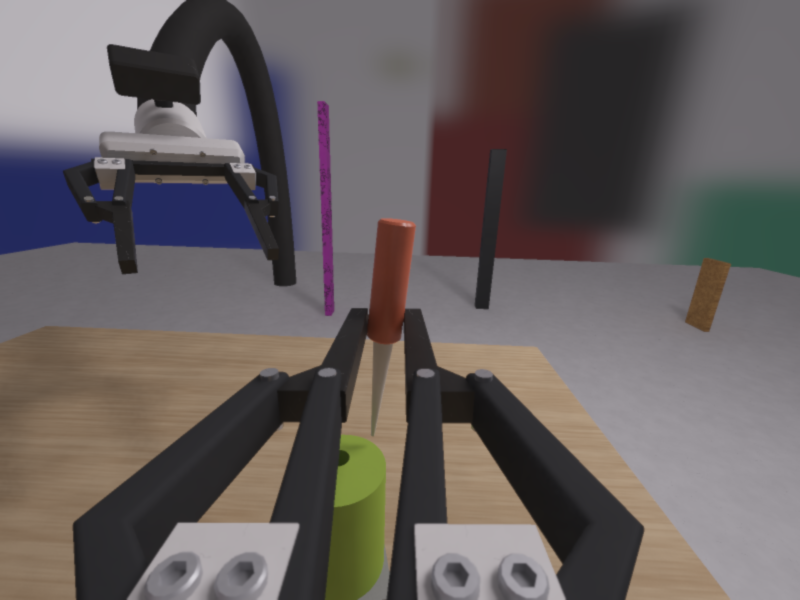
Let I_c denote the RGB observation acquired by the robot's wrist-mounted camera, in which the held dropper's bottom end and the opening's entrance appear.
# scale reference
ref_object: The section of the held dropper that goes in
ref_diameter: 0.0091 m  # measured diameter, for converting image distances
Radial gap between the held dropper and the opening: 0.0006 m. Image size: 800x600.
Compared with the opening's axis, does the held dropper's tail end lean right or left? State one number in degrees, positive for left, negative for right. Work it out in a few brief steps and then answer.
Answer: Tip at [372, 435]
50 mm back along its center line: [383, 338]
If it were straight, that would be at [373, 337]
The difference has a component of 10.1 px right
At about 2.33 px/mm, that's 10.1 / 2.33 = 4.3 mm
Its tail end leans asin(4.3 / 50) = 5° that way, so its tip points left
Final answer: -5
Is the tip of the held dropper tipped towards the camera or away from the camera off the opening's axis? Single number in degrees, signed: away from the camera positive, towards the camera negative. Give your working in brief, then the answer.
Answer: If it were straight, the held dropper would be seen about 51° from end-on
It's seen about 51° from end-on
Its tail end leans 51 - 51 = 0°
Final answer: 0
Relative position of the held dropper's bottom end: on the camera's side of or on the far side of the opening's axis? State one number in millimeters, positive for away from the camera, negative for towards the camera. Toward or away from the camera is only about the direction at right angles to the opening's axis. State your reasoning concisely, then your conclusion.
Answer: Tip at [372, 435], opening at [338, 458]
Gap along the axis ≈ 6.3 mm
Pushed straight in, it lands at [372, 446]
Its miss has a component of 9.7 px away from the camera
Scale that way ≈ 1.52 px/mm
Offset = 9.7 / 1.52 = 6.4 mm
Final answer: 6.4
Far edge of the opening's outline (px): [338, 450]
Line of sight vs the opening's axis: 48°
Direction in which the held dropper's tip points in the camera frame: [-0.12, 0.94, 0.31]
